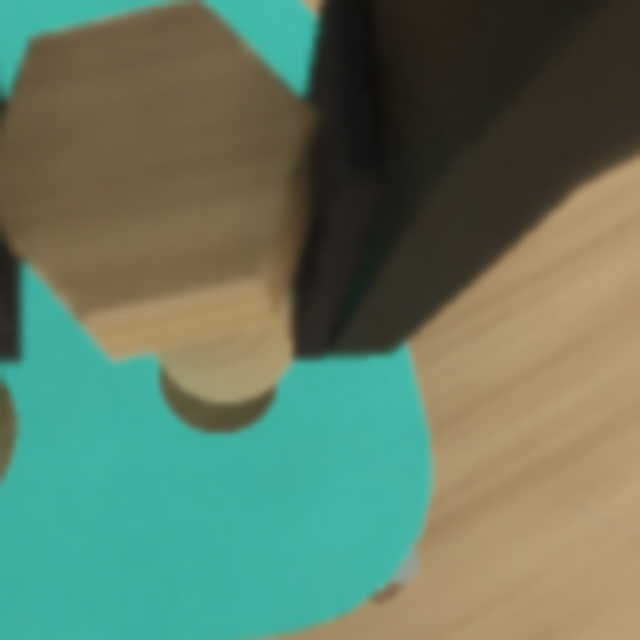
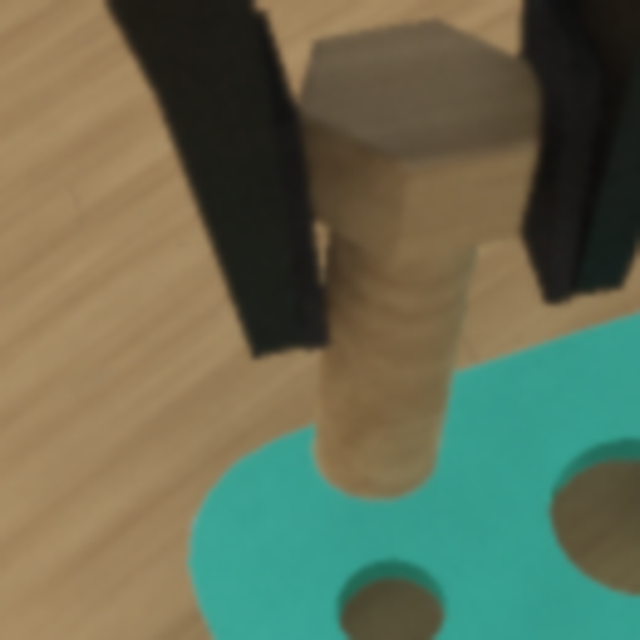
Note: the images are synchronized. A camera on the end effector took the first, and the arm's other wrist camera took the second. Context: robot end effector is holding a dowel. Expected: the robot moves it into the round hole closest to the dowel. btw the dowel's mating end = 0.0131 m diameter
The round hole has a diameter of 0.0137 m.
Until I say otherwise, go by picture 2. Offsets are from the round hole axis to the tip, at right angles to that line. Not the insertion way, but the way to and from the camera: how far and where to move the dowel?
5.4 mm closer to the camera

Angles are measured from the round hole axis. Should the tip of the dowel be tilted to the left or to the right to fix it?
The tip should be tilted to the right.

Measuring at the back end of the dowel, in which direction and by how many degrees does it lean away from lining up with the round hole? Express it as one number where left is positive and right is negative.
-7°

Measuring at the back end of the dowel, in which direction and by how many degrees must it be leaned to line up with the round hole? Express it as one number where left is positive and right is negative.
+7°

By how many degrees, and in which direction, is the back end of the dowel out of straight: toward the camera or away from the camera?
8°, away from the camera

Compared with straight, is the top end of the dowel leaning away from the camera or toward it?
Away
